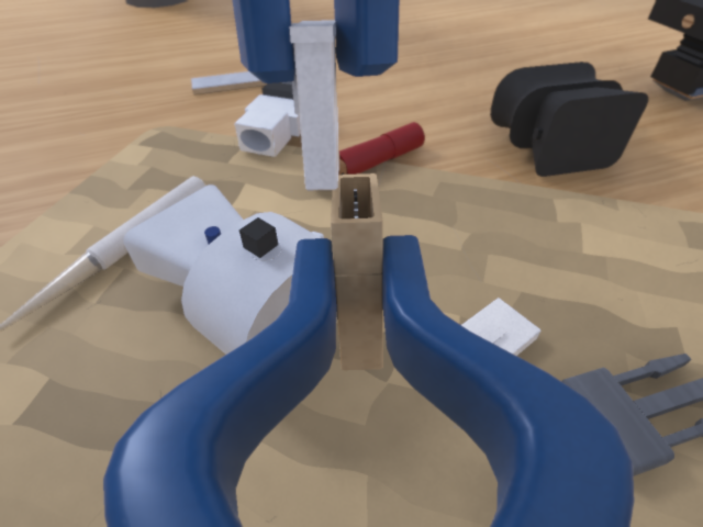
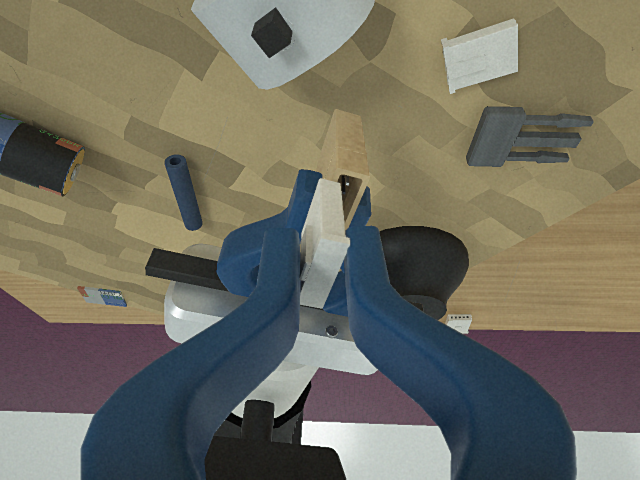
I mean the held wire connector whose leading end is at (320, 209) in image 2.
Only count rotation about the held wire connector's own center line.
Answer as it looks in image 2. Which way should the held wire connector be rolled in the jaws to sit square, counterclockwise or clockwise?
Counterclockwise
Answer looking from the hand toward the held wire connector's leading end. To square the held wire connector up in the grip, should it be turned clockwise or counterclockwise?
Counterclockwise
